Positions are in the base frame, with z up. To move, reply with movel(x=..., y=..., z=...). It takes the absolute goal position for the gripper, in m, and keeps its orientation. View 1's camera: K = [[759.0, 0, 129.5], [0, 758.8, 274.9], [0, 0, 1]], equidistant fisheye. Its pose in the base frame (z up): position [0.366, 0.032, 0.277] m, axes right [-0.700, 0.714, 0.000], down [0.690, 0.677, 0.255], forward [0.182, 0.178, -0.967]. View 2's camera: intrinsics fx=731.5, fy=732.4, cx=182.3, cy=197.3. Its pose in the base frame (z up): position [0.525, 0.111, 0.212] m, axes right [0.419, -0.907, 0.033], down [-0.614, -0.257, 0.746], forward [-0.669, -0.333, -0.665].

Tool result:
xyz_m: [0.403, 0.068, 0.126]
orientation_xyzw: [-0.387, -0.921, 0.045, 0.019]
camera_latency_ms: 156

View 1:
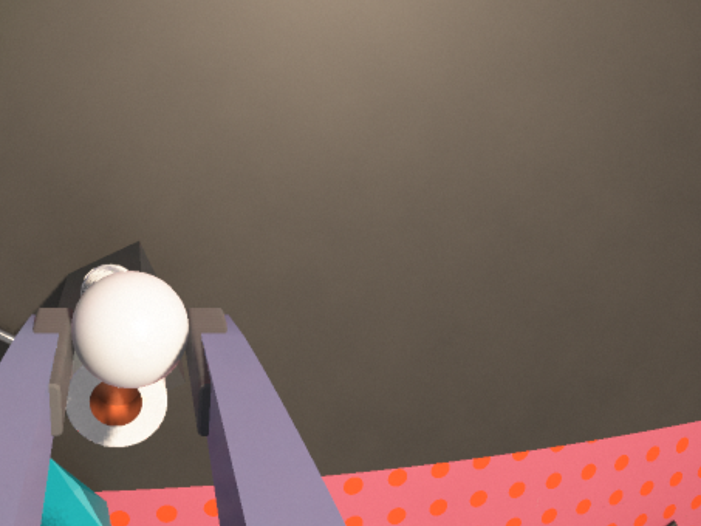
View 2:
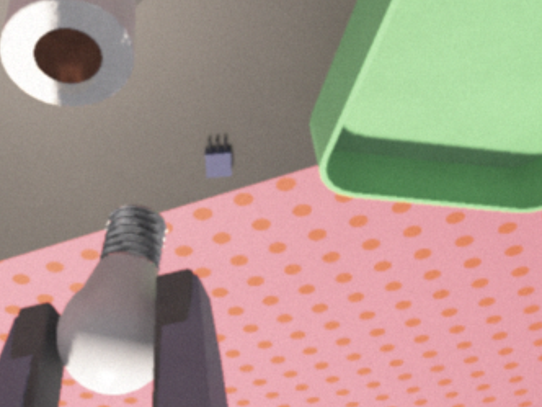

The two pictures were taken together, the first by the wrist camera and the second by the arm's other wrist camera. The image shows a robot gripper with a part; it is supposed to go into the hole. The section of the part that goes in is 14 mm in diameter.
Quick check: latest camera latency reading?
156 ms
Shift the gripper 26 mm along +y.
movel(x=0.403, y=0.094, z=0.126)
